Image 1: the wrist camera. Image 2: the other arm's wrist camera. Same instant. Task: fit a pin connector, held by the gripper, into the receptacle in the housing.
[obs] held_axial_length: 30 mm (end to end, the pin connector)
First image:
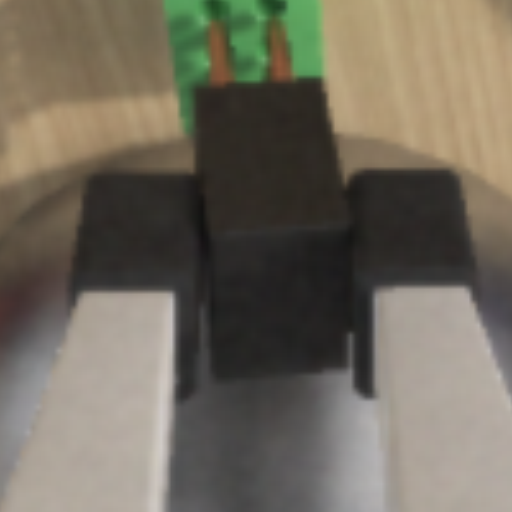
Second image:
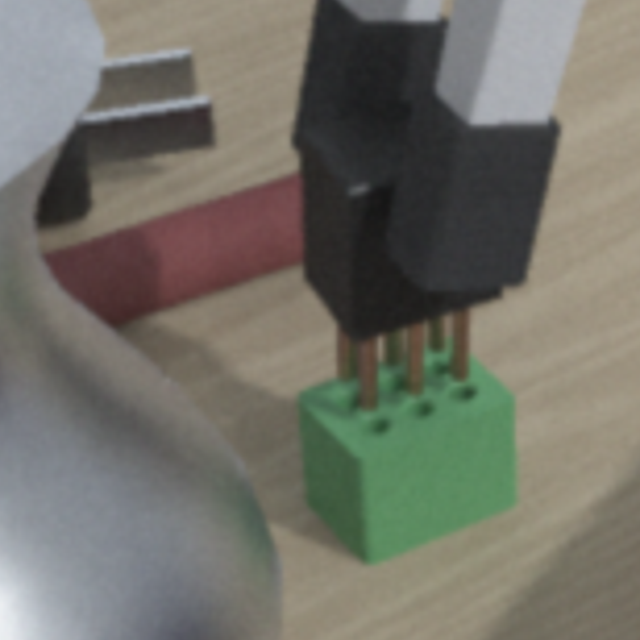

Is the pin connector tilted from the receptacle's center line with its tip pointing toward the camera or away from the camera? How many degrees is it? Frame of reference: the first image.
0°

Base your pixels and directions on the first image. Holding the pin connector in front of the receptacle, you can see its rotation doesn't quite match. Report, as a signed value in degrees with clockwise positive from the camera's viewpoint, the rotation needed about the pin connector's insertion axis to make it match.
-5 degrees

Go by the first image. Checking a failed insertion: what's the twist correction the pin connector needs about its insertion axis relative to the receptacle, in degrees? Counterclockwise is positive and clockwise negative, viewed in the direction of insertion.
5°

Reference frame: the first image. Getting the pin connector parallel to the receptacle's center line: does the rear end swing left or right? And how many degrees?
Left, 6°

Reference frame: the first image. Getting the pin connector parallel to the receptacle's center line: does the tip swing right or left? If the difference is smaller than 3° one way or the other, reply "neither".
Right
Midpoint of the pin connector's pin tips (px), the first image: [245, 71]
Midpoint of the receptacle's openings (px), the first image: [246, 52]
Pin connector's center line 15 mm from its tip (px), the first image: [262, 182]
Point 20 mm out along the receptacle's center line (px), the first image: [244, 201]
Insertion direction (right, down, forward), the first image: [-0.02, -0.53, 0.85]
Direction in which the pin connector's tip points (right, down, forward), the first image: [-0.12, -0.53, 0.84]
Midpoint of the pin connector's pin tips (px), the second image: [403, 375]
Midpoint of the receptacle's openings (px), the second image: [405, 395]
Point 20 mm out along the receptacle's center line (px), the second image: [396, 230]
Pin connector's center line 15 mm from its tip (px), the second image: [403, 259]
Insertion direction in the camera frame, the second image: [-0.02, 0.80, 0.60]
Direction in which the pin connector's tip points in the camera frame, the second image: [-0.06, 0.74, 0.67]
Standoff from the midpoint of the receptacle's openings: 3 mm
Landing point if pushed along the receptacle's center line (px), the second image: [404, 395]
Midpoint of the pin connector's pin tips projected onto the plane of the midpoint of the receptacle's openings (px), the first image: [246, 53]

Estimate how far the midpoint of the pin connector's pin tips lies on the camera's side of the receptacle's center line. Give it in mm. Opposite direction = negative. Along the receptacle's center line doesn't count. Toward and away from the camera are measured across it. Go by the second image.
0
